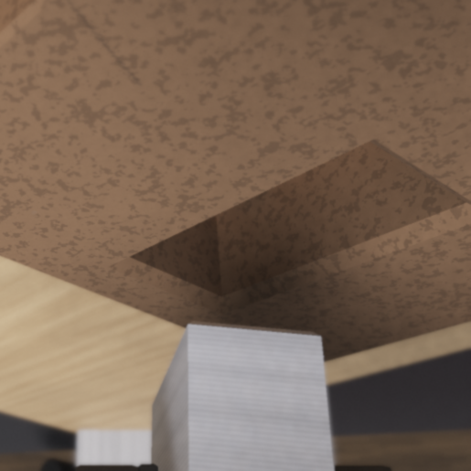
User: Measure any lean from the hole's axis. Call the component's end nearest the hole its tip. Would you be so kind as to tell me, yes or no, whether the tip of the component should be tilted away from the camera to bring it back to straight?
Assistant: Yes
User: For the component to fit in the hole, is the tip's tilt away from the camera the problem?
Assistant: No
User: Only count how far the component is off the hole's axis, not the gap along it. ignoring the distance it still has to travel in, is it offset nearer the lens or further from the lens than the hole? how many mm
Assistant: further from the lens, 6.1 mm
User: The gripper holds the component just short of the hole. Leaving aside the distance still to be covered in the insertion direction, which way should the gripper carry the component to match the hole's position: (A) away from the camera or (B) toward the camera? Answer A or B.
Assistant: B
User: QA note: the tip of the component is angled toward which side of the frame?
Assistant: Right
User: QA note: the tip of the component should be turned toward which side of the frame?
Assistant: Left
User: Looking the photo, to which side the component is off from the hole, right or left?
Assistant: Left
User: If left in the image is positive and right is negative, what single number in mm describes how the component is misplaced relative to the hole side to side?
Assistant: +9.7 mm
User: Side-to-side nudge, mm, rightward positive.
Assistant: 9.7 mm
